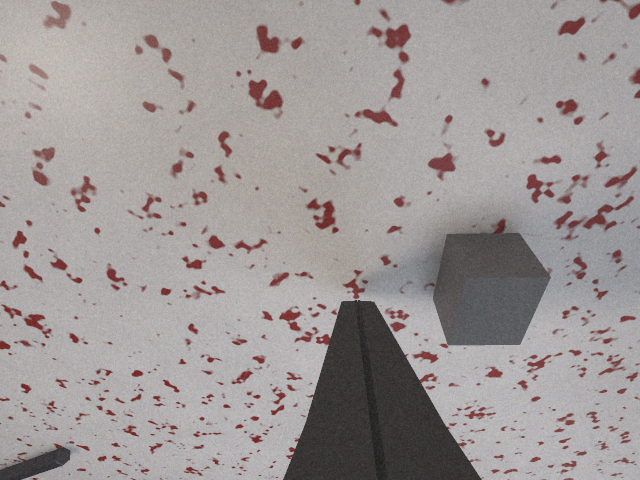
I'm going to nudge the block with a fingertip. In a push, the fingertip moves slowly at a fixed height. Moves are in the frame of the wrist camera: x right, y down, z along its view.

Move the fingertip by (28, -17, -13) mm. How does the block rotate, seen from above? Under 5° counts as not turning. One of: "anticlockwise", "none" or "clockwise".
clockwise
